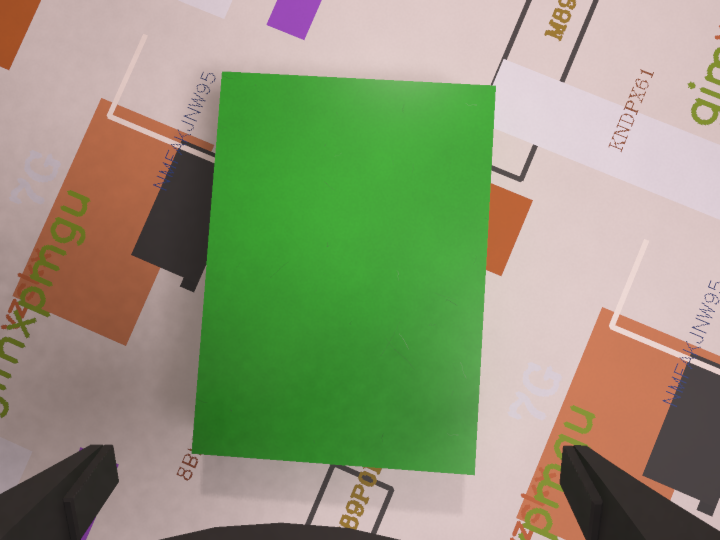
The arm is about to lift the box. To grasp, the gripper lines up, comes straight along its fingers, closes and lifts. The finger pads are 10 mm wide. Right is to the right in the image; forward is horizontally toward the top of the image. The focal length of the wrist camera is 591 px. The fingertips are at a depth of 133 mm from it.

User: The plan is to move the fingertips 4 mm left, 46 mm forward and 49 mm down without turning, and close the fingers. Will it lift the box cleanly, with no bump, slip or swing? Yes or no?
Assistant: Yes

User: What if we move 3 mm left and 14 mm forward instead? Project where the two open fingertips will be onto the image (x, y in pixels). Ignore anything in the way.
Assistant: (107, 398) and (547, 397)

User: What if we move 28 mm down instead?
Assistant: (162, 434) and (528, 435)
